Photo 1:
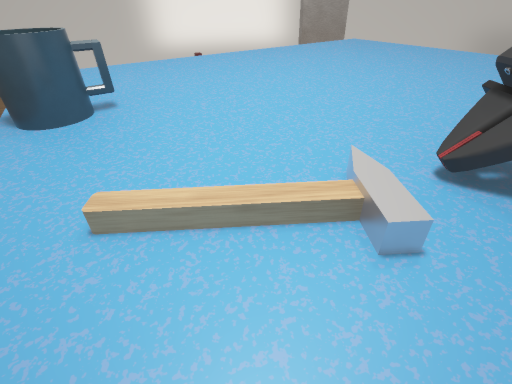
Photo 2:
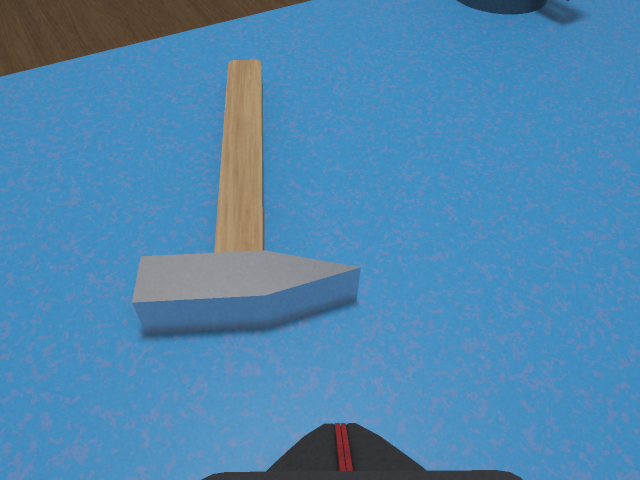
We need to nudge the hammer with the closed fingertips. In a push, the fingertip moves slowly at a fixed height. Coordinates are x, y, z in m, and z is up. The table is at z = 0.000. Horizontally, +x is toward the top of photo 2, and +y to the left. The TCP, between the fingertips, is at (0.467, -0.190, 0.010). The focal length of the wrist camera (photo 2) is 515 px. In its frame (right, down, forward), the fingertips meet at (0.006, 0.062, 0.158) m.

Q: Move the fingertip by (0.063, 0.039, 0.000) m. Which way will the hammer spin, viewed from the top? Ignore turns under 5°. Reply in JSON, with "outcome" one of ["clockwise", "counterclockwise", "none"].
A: {"outcome": "none"}
